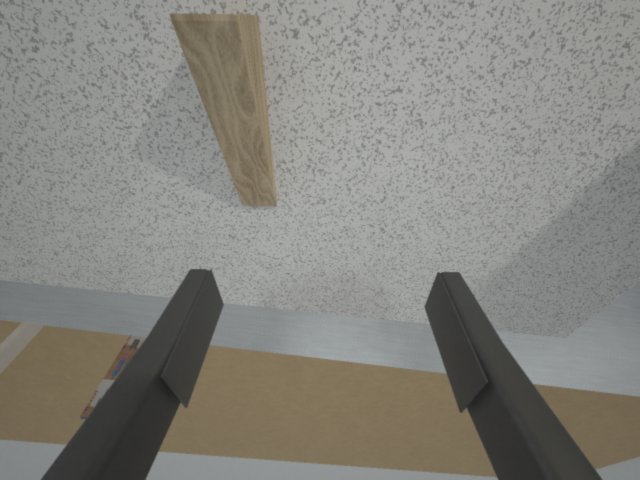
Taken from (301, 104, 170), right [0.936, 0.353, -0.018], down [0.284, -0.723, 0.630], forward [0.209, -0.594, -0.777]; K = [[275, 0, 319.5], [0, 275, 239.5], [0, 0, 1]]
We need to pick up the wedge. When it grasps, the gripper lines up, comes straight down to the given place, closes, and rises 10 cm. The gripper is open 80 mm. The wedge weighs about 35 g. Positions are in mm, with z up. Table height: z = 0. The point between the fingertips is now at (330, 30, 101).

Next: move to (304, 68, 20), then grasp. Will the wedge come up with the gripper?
No

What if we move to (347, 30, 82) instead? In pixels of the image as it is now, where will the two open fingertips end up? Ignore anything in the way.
(269, 264) and (450, 266)

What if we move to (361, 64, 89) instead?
(328, 226) and (549, 228)

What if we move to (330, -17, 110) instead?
(198, 366) and (374, 369)

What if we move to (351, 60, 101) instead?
(295, 248) and (539, 250)

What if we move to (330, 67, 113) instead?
(223, 235) and (526, 238)

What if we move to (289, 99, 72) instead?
(135, 22) and (420, 21)

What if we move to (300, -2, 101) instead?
(137, 317) and (325, 319)

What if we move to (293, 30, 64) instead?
(161, 204) and (336, 206)
